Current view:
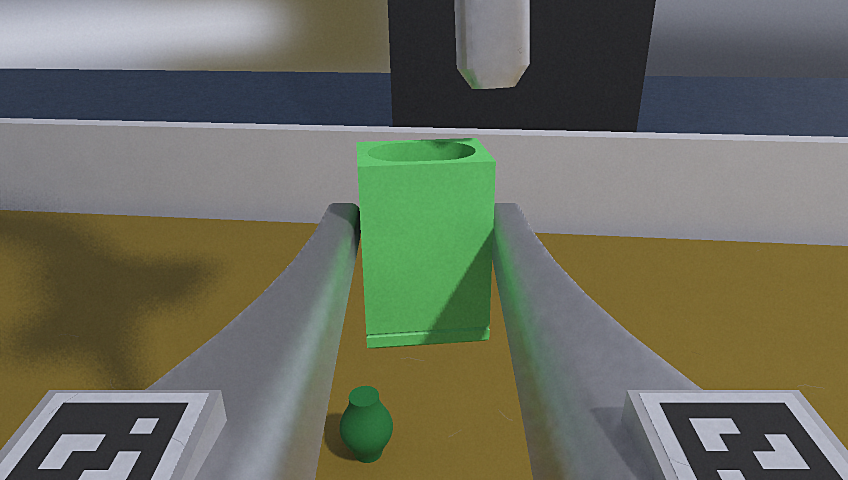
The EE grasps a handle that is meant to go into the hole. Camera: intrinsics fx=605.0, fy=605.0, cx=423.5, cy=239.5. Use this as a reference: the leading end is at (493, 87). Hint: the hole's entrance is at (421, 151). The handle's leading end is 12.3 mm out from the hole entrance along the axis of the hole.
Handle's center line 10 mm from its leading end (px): (492, 33)
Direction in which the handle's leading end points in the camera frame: [0.06, 0.94, 0.33]
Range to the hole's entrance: 12.3 cm
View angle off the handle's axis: 84.5 degrees
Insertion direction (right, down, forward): [0.01, 0.92, 0.39]
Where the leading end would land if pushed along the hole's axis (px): (491, 148)
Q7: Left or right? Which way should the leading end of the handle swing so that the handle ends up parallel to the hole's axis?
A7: Left
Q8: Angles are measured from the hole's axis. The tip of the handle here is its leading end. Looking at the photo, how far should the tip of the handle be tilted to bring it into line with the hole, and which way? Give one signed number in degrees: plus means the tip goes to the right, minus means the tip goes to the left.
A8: -2.9°
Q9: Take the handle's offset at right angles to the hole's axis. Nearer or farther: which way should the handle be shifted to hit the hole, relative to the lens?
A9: Nearer
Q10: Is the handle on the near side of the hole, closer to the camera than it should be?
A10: No
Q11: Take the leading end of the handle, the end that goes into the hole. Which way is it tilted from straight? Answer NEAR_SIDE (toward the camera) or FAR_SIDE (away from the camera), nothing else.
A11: NEAR_SIDE
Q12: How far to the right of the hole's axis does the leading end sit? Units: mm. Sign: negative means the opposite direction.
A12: 14
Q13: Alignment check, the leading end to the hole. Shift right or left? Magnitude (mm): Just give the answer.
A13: 14 mm left
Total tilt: 4.4 degrees
